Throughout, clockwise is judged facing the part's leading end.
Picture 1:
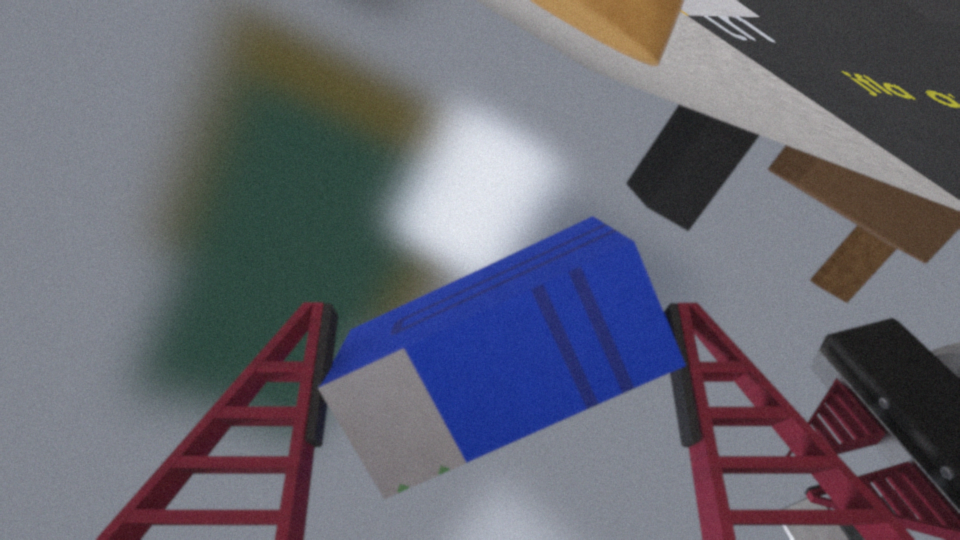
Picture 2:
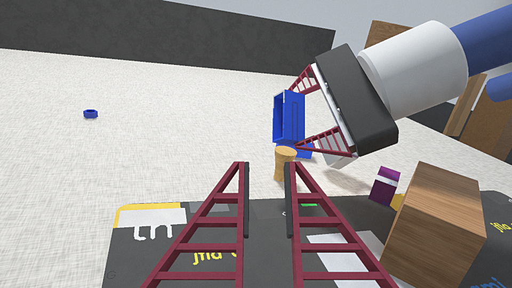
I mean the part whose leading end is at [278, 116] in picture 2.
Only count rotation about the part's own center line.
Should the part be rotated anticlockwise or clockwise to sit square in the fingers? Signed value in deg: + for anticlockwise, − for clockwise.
25

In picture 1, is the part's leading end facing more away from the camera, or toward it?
Away

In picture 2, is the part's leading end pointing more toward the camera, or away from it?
Toward
